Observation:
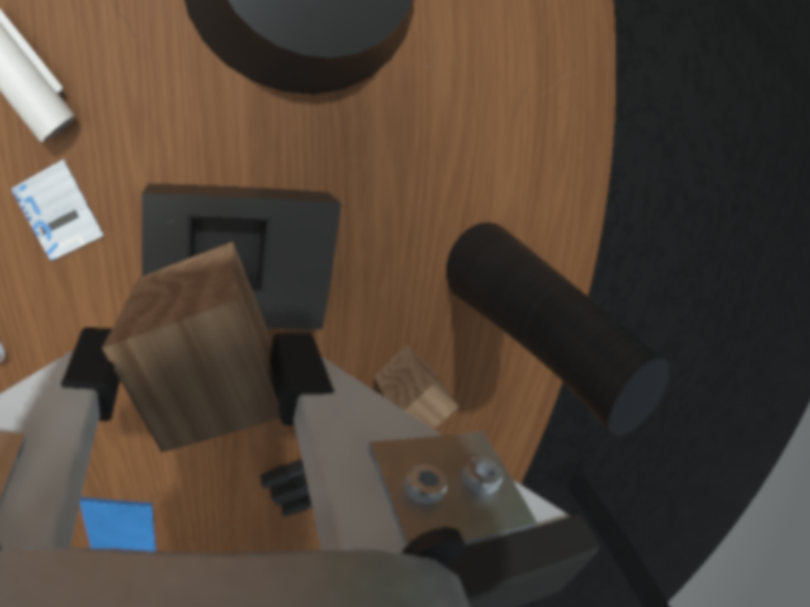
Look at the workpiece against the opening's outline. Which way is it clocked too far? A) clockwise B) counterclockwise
B
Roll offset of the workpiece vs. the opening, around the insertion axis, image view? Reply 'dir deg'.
ccw 24.4
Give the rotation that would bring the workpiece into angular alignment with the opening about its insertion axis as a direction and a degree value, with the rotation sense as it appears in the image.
clockwise 24.4 deg
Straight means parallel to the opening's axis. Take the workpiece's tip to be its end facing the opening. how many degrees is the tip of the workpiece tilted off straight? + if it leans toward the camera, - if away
-3.7°
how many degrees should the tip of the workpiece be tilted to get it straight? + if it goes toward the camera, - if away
+3.7°
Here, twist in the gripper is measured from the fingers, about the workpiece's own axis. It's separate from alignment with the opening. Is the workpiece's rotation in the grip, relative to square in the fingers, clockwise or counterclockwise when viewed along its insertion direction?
Counterclockwise
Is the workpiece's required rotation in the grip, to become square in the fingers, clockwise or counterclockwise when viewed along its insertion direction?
Clockwise
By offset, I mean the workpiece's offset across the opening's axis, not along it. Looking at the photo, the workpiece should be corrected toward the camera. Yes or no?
No
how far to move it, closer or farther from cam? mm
farther, 12.7 mm
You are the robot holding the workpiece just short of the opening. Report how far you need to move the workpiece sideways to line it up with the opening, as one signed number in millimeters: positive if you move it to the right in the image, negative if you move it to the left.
+6.5 mm
